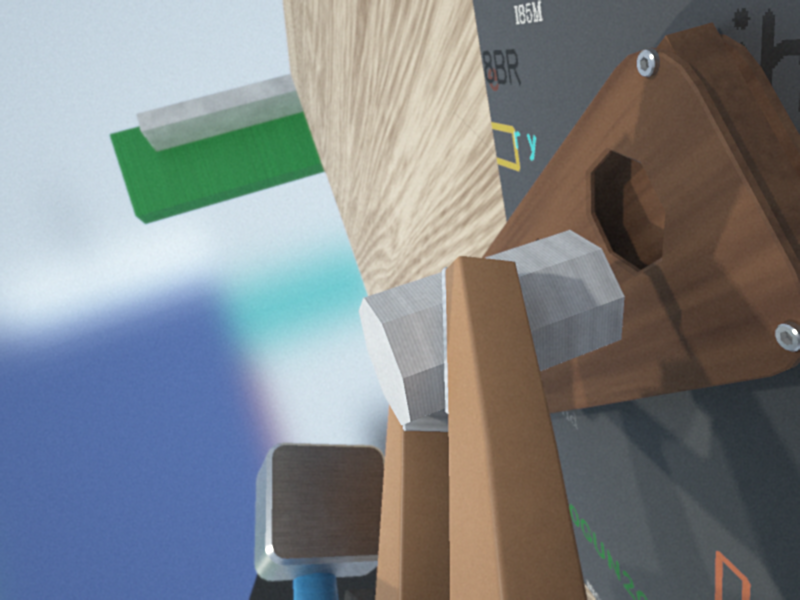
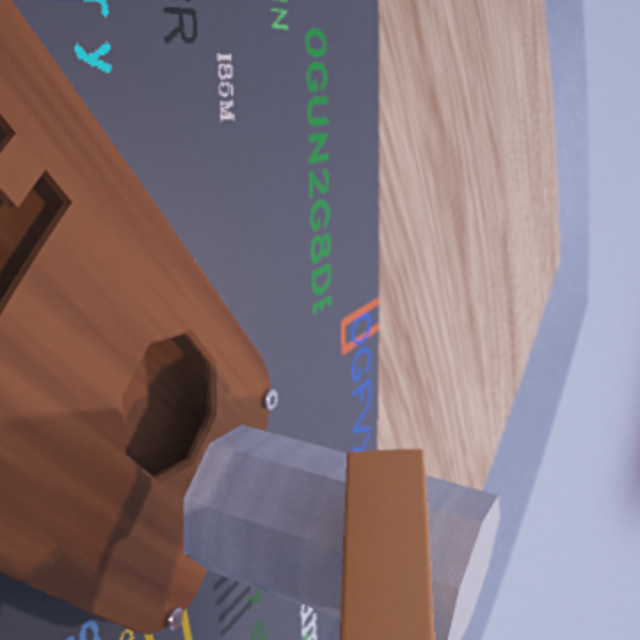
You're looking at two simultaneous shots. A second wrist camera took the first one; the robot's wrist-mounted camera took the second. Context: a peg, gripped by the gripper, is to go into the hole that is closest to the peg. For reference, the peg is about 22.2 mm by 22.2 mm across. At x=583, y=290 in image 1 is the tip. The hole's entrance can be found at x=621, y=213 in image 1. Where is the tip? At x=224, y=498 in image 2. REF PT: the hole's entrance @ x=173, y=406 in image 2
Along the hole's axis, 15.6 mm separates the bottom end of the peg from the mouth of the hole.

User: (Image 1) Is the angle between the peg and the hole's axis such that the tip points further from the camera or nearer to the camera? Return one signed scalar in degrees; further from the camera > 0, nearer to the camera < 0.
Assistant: 4
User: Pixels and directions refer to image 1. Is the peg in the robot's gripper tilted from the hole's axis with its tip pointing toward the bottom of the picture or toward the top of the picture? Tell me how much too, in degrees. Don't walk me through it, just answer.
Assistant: 0°
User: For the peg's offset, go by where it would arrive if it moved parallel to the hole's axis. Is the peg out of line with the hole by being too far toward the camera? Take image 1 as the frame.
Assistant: Yes
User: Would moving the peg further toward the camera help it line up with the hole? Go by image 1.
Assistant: No
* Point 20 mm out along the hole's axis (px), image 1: x=533, y=242
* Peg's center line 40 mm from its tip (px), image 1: x=390, y=360
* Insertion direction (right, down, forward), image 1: [0.93, -0.32, 0.17]
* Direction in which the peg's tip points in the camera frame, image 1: [0.92, -0.31, 0.24]
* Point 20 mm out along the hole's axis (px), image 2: x=271, y=427
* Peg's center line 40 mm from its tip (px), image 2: x=466, y=574
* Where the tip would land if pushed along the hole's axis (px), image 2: x=149, y=477
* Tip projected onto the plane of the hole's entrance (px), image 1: x=654, y=265
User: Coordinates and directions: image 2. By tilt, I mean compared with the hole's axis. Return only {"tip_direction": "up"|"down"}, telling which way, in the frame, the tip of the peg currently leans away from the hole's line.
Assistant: {"tip_direction": "up"}
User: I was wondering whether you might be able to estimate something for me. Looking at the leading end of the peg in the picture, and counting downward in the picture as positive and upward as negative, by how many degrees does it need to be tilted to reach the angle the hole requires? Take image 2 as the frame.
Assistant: +2°
